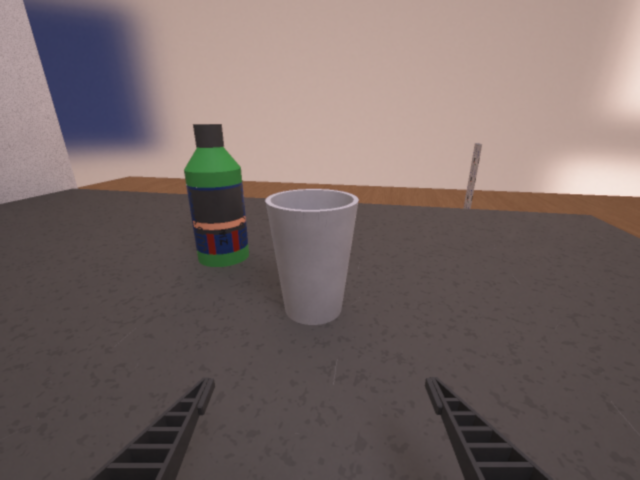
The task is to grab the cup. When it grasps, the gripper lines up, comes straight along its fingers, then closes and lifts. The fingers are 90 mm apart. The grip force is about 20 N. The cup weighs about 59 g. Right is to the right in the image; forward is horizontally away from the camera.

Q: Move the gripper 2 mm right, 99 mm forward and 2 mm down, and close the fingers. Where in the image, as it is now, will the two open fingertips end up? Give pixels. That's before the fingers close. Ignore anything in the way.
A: (261, 276) and (384, 275)

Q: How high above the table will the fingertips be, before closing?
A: 44 mm

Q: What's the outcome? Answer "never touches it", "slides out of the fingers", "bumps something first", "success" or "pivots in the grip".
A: slides out of the fingers

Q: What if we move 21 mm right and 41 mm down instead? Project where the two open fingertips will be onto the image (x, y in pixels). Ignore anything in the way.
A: (269, 447) and (458, 446)

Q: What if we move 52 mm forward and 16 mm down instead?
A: (245, 333) and (394, 333)

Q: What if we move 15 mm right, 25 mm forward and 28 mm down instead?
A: (263, 384) and (430, 384)

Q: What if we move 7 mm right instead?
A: (232, 381) and (441, 381)
